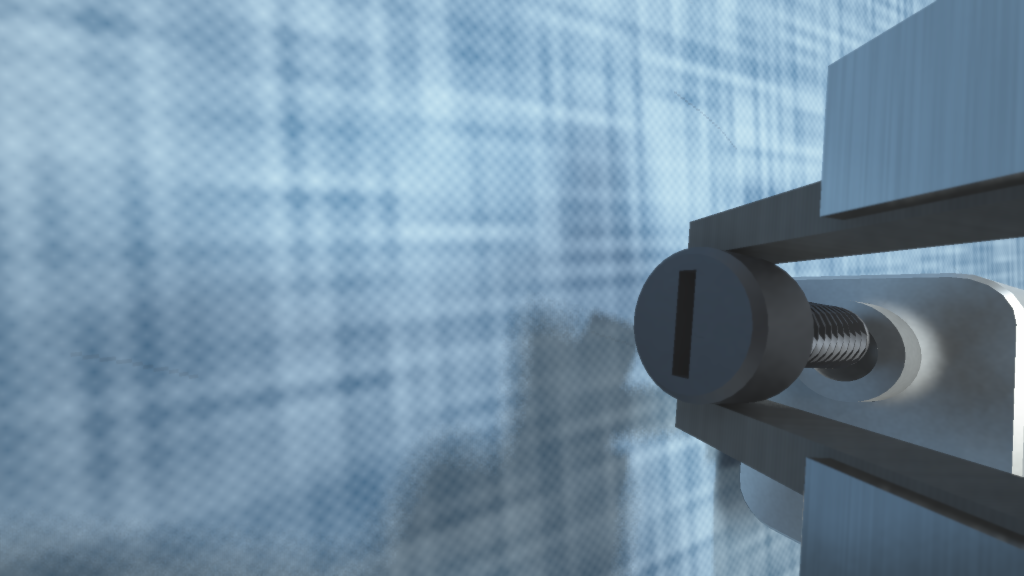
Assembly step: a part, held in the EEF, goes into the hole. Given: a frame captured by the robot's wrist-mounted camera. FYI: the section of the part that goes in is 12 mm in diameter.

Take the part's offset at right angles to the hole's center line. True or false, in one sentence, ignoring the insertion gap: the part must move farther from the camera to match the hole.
True, it must move farther from the camera.

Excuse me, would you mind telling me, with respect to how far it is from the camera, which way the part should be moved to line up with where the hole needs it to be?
Farther from the camera

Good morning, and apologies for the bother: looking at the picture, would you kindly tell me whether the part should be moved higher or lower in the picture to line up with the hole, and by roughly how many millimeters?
Lower, by 2.4 mm
